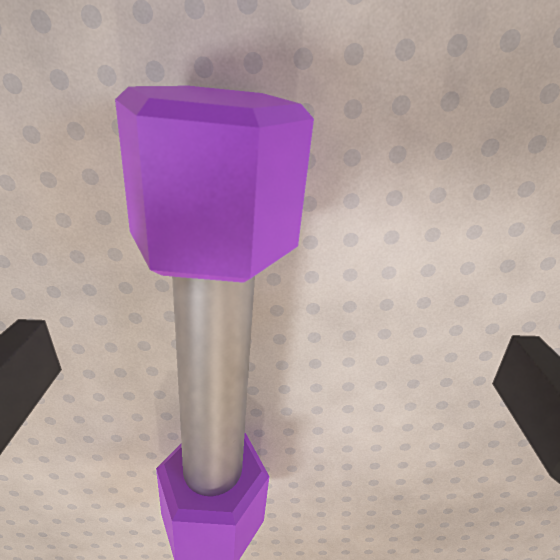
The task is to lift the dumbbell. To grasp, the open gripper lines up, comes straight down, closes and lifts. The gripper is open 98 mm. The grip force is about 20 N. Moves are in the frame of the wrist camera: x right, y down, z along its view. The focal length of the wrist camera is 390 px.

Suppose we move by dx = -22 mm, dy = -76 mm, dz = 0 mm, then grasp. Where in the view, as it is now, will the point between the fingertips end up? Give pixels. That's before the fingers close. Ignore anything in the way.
(176, 6)

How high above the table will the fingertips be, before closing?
17 mm

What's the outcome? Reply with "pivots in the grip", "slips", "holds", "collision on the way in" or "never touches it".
never touches it

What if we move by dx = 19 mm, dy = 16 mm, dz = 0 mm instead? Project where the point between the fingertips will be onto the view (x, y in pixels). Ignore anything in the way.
(363, 425)

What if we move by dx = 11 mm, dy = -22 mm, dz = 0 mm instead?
(325, 252)
